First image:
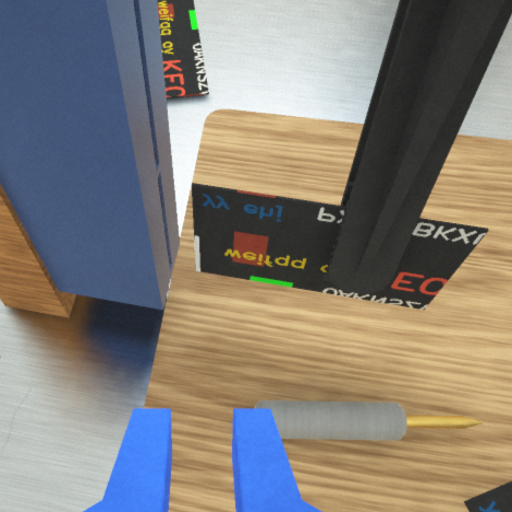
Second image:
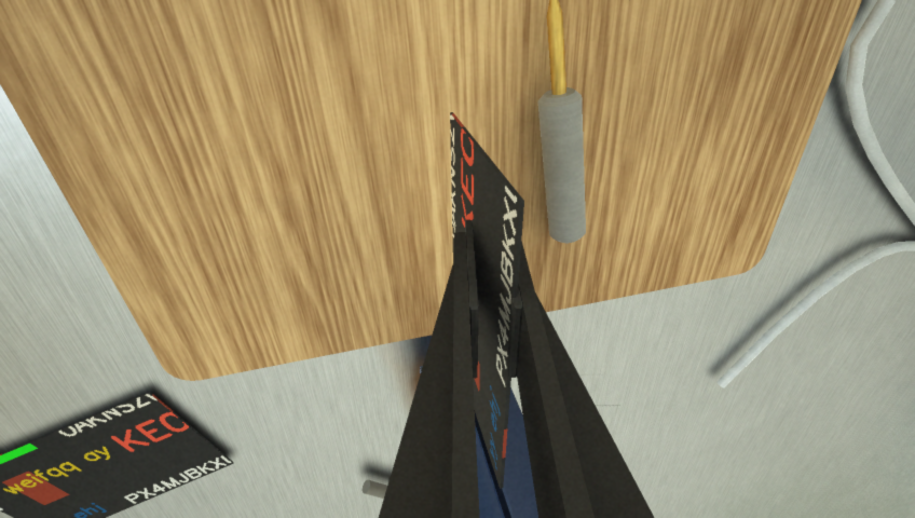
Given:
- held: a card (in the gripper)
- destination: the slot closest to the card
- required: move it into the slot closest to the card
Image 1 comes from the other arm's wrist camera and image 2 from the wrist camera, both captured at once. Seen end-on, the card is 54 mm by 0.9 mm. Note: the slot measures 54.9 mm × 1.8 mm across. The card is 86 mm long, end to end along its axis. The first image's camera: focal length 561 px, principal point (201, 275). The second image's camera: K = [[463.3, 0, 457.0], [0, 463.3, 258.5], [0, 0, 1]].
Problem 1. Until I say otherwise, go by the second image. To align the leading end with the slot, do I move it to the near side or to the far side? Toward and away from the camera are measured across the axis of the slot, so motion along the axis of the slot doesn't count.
Near side
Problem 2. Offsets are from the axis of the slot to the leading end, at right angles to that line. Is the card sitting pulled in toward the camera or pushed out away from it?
Pushed out away from the camera, 2.3 mm.
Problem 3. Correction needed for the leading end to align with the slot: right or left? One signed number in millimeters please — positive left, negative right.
-2.2
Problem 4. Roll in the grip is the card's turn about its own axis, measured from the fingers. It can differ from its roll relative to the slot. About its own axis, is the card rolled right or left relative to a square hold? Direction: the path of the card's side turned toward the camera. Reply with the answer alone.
Right
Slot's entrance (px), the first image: (165, 226)
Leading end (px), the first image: (193, 232)
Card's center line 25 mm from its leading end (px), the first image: (266, 244)
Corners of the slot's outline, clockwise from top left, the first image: (160, 174), (171, 263), (170, 267), (158, 179)
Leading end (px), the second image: (475, 409)
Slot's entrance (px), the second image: (481, 434)
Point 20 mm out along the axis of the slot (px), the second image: (482, 392)
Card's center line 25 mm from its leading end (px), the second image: (476, 351)
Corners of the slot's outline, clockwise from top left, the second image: (459, 373), (464, 372), (511, 515), (504, 516)
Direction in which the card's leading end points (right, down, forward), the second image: [0.01, 0.84, 0.55]
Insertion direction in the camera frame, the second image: [0.01, 0.84, 0.55]
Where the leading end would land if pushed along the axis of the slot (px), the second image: (475, 427)
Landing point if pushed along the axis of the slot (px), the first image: (167, 227)
